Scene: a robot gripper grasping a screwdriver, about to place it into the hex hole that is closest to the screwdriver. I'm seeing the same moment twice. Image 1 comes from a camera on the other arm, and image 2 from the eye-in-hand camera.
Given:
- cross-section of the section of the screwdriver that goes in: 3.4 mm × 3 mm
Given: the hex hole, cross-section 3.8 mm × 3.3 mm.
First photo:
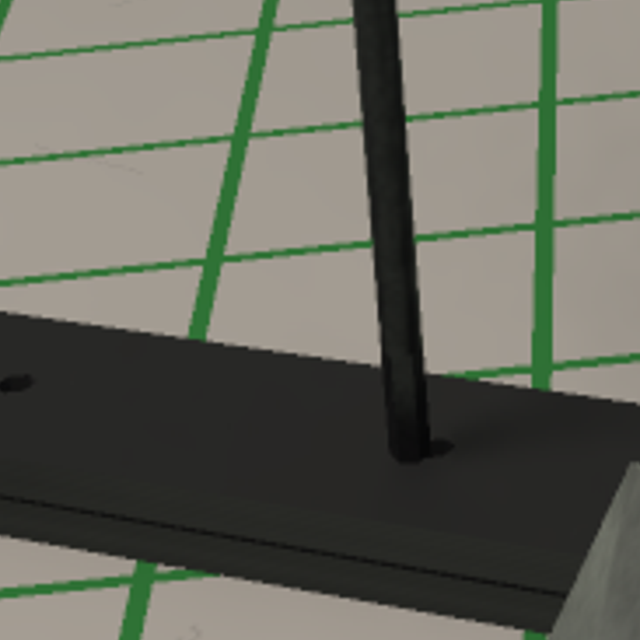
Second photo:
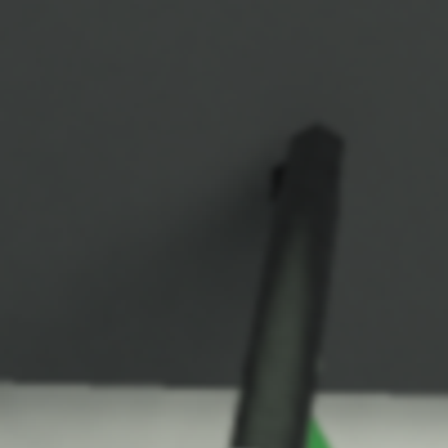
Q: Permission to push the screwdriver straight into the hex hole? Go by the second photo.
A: No. Swing the screwdriver's rear end 5° right, pivoting on its tip. Move the screwdriver 1 mm left and 2 mm away from the camera. Then slide it straight in.
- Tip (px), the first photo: (410, 455)
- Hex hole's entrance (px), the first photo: (432, 448)
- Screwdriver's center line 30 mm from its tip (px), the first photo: (383, 117)
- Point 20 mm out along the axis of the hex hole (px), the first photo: (398, 224)
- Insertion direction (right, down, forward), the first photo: [0.11, 0.88, 0.47]
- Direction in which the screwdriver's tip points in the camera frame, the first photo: [0.04, 0.86, 0.51]
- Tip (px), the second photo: (317, 151)
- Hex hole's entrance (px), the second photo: (299, 184)
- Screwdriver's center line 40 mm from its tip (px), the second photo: (273, 418)
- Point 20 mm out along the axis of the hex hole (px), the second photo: (312, 309)
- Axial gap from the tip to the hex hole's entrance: 0 mm
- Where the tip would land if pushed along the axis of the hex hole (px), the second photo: (316, 149)
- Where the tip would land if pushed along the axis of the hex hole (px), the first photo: (411, 458)
